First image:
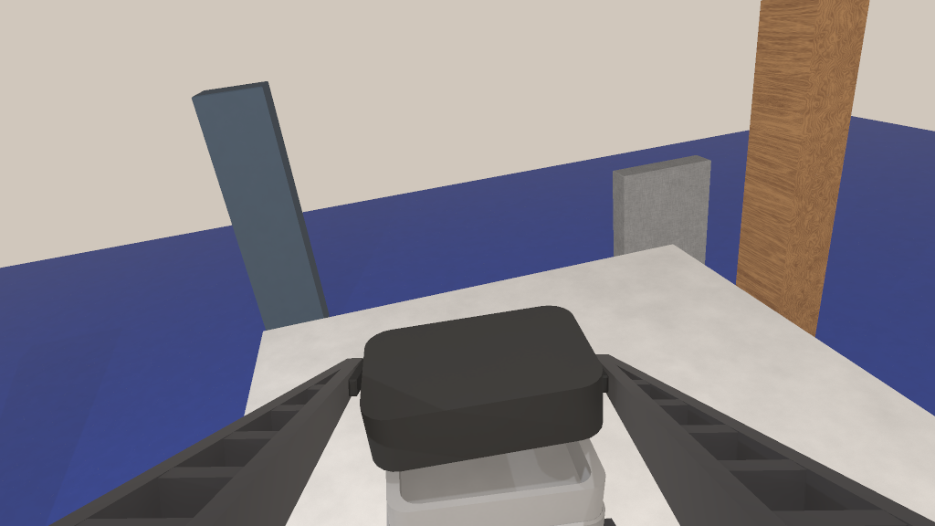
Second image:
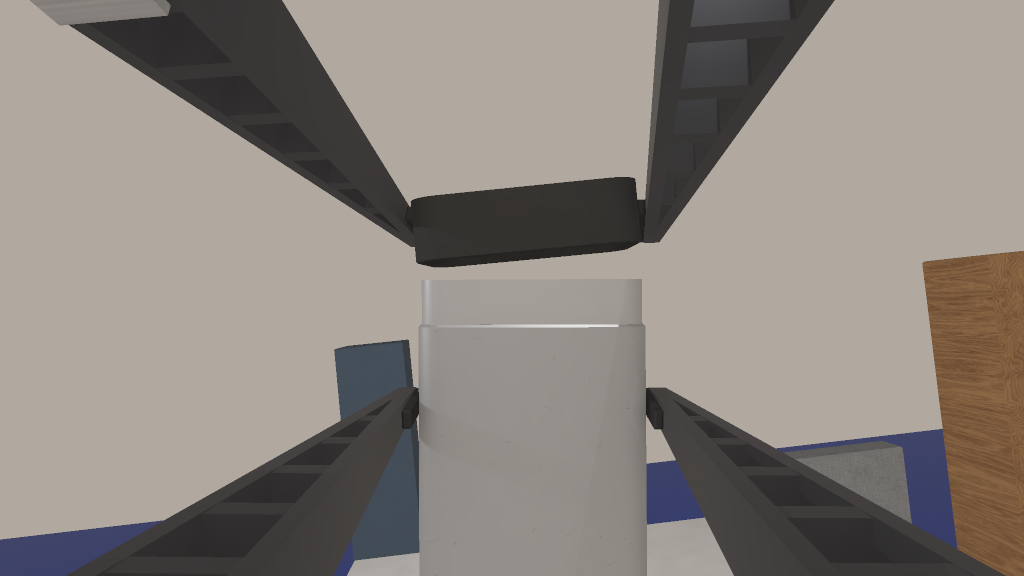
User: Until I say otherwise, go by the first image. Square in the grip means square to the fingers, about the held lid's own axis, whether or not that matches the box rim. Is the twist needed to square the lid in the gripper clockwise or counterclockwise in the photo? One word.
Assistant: clockwise

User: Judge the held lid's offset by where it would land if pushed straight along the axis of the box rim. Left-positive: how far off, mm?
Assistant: 1.9 mm

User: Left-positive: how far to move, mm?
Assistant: -1.9 mm

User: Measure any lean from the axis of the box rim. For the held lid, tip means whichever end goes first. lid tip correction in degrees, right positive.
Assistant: -5.0

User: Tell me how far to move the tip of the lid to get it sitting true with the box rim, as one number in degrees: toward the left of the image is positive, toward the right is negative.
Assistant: 5.0°

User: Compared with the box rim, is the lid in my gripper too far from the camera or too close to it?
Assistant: It's too far from the camera.
